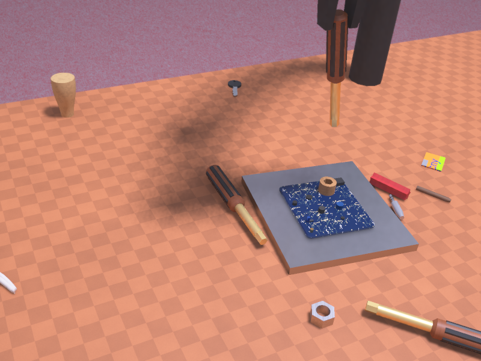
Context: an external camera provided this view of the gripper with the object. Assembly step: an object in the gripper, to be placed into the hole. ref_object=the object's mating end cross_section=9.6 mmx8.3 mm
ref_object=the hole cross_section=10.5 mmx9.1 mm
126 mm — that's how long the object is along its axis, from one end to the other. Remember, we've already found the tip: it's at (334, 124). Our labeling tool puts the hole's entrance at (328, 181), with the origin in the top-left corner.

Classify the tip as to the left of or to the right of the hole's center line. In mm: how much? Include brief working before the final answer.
Tip at (334, 124), hole at (328, 181)
Gap along the axis ≈ 65.1 mm
Pushed straight in, it lands at (324, 176)
Its miss has a component of 5.1 px to the left
Scale that way ≈ 0.94 px/mm
Offset = 5.1 / 0.94 = 5.4 mm
Answer: left, 5.4 mm
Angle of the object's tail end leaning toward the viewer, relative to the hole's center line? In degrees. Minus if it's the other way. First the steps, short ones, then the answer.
If it were straight, the object would be seen about 60° from end-on
It's seen about 49° from end-on
Its tail end leans 60 - 49 = 11° toward the viewer, so its tip points away from the viewer
Answer: 11
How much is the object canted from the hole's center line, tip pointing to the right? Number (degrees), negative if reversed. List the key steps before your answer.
Tip at (334, 124)
50 mm back along its center line: (335, 84)
If it were straight, that would be at (343, 79)
The difference has a component of 6.4 px to the left
At about 1.06 px/mm, that's 6.4 / 1.06 = 6.0 mm
Its tail end leans asin(6.0 / 50) = 7° that way, so its tip points to the right
Answer: 7
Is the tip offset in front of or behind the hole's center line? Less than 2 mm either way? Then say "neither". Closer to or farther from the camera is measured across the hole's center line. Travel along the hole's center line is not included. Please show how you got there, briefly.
Tip at (334, 124), hole at (328, 181)
Gap along the axis ≈ 65.1 mm
Pushed straight in, it lands at (324, 176)
Its miss has a component of 4.4 px away from the viewer
Scale that way ≈ 0.54 px/mm
Offset = 4.4 / 0.54 = 8.1 mm
Answer: behind
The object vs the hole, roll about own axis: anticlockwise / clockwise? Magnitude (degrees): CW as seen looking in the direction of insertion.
Hard to tell from this view: somewhere between 17° clockwise and 28° anticlockwise. A closer look or another angle would help.
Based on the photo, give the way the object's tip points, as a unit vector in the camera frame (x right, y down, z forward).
[0.10, 0.68, 0.73]
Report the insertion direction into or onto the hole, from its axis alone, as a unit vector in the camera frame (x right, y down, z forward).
[-0.07, 0.80, 0.60]
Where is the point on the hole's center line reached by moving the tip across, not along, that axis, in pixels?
(338, 129)
